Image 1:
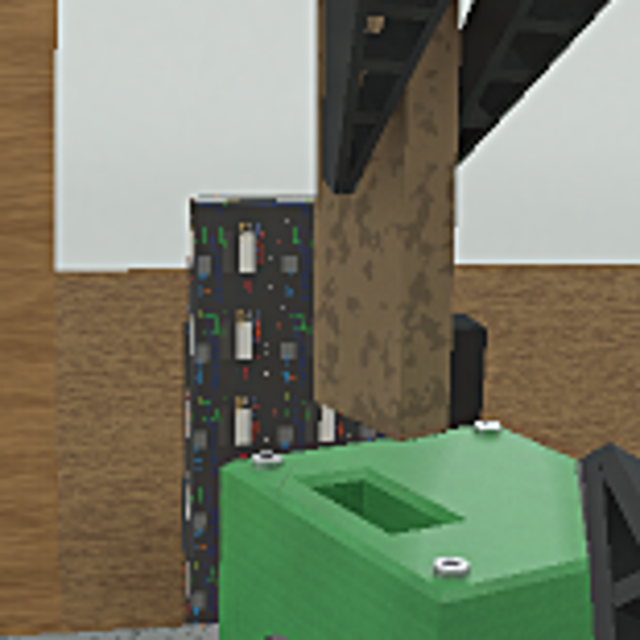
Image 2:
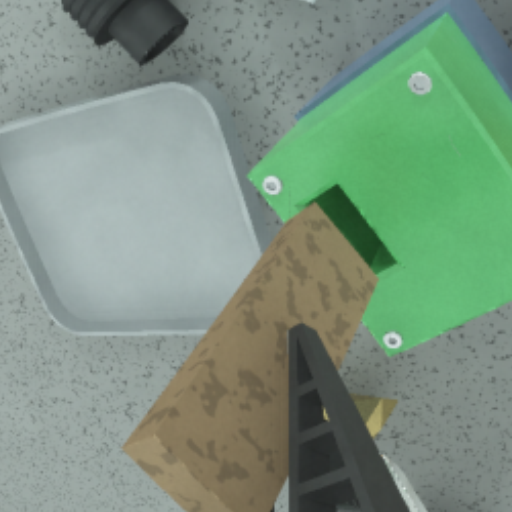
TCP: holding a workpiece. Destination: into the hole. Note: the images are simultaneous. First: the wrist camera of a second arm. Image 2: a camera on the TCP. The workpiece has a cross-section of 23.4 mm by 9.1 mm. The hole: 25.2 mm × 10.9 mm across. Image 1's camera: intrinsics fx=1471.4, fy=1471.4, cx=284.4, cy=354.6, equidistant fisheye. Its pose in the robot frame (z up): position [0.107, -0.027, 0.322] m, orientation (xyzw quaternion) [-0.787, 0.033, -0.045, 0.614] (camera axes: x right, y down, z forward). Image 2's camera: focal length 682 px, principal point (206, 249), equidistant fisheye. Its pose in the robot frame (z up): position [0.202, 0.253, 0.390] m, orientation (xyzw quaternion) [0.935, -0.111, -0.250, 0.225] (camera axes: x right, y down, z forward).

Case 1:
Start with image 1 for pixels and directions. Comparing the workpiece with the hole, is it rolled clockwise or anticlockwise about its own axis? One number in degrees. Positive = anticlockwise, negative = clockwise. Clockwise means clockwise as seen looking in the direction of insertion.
+2
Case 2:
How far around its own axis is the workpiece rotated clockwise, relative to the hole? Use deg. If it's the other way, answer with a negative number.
-2
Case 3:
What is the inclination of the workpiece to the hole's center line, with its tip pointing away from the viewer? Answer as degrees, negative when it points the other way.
+2
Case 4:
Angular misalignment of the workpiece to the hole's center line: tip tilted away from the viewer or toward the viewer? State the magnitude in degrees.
away, 2°
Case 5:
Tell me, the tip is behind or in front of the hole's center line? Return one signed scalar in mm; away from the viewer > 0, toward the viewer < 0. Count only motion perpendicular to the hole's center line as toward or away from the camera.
+3.1
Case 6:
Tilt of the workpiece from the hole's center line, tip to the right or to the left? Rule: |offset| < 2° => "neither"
neither
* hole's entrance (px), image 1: (378, 498)
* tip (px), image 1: (378, 416)
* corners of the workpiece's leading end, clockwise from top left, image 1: (313, 401), (360, 392), (447, 432), (398, 443)
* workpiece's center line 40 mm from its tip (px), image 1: (383, 159)
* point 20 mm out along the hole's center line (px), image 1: (384, 373)
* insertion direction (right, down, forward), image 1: [-0.03, 0.97, 0.24]
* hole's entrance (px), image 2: (349, 236)
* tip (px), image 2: (333, 249)
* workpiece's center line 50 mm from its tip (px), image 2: (249, 394)
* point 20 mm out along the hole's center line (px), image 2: (327, 278)
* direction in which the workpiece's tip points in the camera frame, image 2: [0.43, -0.51, 0.74]
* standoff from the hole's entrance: 12.3 mm
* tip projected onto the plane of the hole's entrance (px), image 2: (346, 225)
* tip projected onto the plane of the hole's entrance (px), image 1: (374, 491)
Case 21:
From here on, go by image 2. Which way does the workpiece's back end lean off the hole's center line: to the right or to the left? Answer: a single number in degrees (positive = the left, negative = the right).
0
